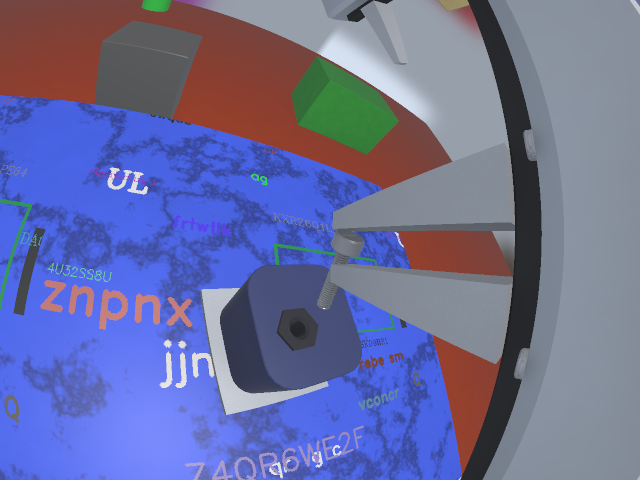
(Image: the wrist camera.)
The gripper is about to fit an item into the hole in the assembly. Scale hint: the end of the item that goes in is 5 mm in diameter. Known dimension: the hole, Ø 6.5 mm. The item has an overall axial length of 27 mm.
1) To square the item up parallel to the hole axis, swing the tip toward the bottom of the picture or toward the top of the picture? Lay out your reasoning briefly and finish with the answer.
Tip at (323, 305)
20 mm back along its center line: (342, 255)
If it were straight, that would be at (361, 282)
The difference has a component of 33.6 px toward the top of the picture
At about 3.29 px/mm, that's 33.6 / 3.29 = 10.2 mm
Its tail end leans asin(10.2 / 20) = 31° that way, so its tip points toward the bottom of the picture
So: up

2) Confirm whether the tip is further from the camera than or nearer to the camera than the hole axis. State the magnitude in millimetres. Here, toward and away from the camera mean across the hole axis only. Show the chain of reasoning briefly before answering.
Tip at (323, 305), hole at (299, 328)
Gap along the axis ≈ 10.2 mm
Pushed straight in, it lands at (308, 314)
Its miss has a component of 14.4 px further from the camera
Scale that way ≈ 2.23 px/mm
Offset = 14.4 / 2.23 = 6.5 mm
So: 6.5 mm further

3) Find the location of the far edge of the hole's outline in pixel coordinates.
(305, 324)

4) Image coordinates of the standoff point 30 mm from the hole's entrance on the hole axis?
(352, 299)

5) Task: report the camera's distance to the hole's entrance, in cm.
9.7 cm

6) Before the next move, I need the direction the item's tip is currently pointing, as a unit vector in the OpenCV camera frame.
[-0.30, 0.87, 0.39]

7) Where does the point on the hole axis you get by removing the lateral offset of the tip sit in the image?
(314, 320)

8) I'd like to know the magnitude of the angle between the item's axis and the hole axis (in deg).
32
